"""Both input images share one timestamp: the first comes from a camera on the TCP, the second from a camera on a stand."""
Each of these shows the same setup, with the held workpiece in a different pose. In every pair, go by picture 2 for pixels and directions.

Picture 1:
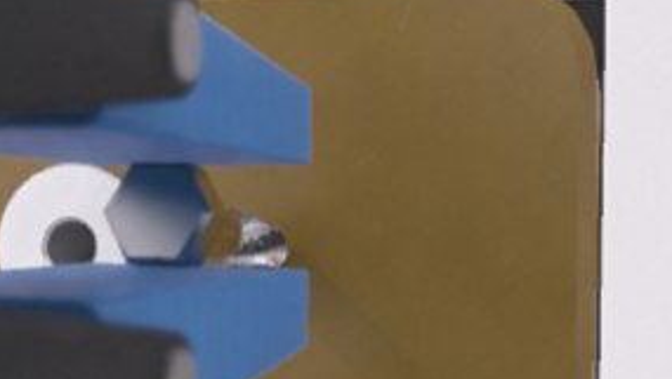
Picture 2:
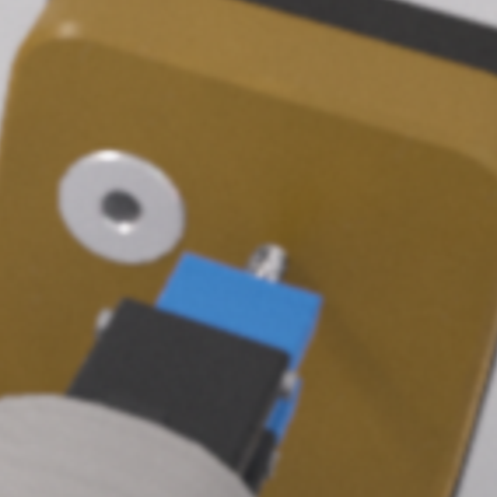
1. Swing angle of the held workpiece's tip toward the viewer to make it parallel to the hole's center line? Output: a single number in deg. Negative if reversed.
7
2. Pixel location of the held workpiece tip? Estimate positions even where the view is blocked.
(270, 260)

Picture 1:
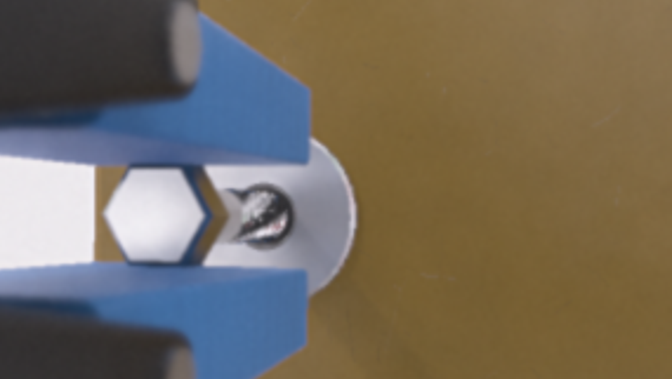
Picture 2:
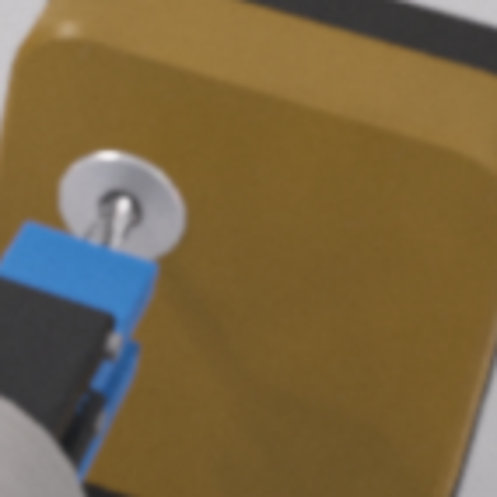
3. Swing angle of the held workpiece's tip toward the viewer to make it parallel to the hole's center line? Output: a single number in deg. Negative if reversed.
0
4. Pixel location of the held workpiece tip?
(119, 210)
